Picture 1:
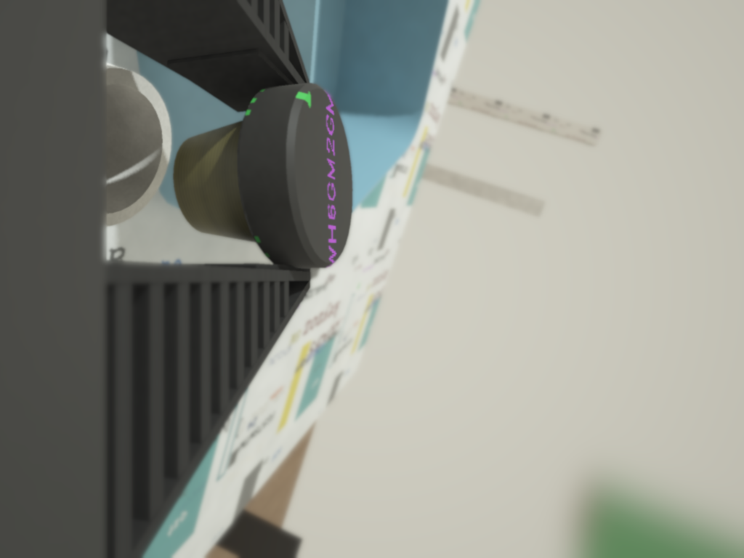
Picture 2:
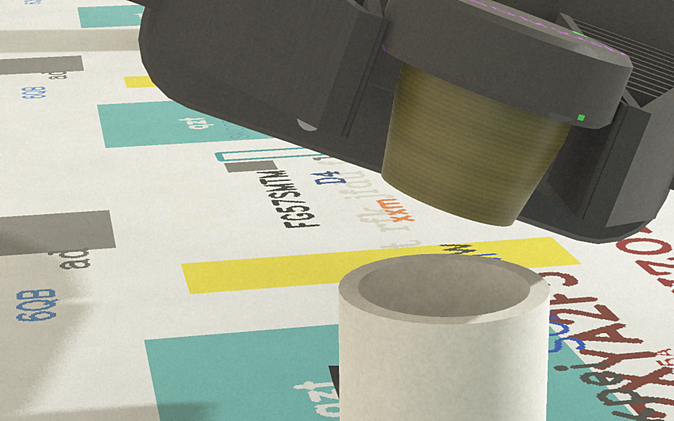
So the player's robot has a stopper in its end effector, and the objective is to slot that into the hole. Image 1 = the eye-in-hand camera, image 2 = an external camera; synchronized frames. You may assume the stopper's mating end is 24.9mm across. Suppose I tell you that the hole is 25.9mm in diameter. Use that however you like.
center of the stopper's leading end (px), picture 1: x=204, y=185
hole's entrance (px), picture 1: x=116, y=152
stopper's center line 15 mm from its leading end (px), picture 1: x=270, y=182
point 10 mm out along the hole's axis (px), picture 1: x=158, y=167
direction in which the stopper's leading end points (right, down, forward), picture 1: [-0.97, 0.00, 0.25]
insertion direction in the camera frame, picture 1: [-0.92, -0.35, 0.19]
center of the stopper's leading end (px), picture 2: x=446, y=198
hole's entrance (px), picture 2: x=443, y=286
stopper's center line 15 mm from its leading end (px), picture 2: x=484, y=100
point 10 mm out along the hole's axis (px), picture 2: x=444, y=222
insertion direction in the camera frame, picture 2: [0.01, 0.96, 0.29]
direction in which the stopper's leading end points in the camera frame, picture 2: [-0.34, 0.92, 0.21]
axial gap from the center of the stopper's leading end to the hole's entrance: 15.9 mm
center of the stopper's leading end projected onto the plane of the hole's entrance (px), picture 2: x=445, y=303
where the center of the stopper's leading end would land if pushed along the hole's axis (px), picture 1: x=141, y=162

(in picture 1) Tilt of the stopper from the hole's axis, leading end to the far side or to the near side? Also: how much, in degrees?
3 degrees to the far side

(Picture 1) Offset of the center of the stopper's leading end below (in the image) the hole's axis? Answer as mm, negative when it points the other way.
0.4

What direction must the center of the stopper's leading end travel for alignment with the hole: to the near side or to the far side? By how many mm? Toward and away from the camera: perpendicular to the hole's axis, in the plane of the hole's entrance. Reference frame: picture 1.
7.4 mm to the near side

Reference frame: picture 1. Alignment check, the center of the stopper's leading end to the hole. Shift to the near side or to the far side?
near side
